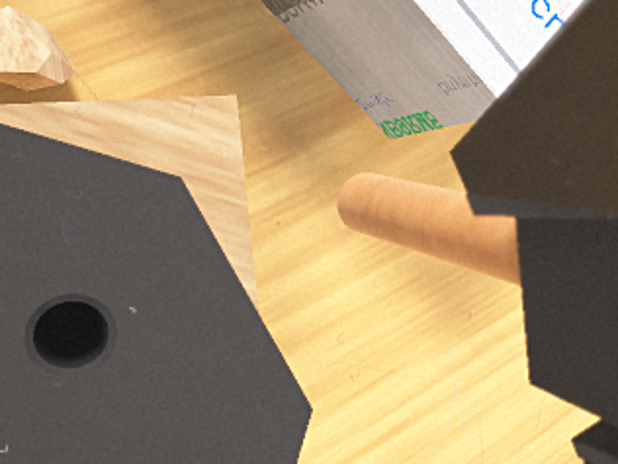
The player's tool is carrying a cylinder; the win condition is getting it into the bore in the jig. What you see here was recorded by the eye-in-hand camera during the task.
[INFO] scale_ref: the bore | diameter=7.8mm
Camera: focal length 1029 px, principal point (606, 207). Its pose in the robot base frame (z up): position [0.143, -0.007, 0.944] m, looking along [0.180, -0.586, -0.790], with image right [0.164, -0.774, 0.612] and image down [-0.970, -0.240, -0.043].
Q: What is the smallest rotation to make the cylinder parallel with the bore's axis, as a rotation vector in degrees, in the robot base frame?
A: [-8, 6, -1]
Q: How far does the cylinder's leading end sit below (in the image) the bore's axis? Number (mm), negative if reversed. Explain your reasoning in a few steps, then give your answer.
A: Tip at (366, 202), bore at (71, 335)
Gap along the axis ≈ 8.8 mm
Pushed straight in, it lands at (347, 204)
Its miss has a component of 126.9 px up in the image
Scale that way ≈ 8.13 px/mm
Offset = 126.9 / 8.13 = 15.6 mm
=> -15.6
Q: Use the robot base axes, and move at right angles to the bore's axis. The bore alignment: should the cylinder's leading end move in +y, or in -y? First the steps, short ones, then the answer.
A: Move right ≈ -31.8 mm, along [0.22, -0.96, 0.16]
Move down in the image ≈ 15.6 mm, along [-0.98, -0.22, -0.02]
y: -31.8 × -0.96 + 15.6 × -0.22 = 27.1 mm
=> +y
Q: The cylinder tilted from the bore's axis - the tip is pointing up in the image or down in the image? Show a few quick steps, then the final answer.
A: Tip at (366, 202)
50 mm back along its center line: (595, 264)
If it were straight, that would be at (536, 182)
The difference has a component of 81.3 px down in the image
At about 12.14 px/mm, that's 81.3 / 12.14 = 6.7 mm
Its back end leans asin(6.7 / 50) = 8° that way, so its tip points up in the image
=> up
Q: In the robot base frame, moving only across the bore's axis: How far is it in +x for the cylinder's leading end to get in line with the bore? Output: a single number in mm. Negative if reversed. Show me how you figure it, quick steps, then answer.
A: Move right ≈ -31.8 mm, along [0.22, -0.96, 0.16]
Move down in the image ≈ 15.6 mm, along [-0.98, -0.22, -0.02]
x: -31.8 × 0.22 + 15.6 × -0.98 = -22.3 mm
=> -22.3
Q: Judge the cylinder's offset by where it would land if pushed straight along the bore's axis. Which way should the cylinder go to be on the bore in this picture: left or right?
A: left
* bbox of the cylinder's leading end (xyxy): [337, 172, 394, 232]
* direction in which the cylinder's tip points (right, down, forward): [-0.57, -0.11, 0.81]
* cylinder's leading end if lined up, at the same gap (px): (73, 341)
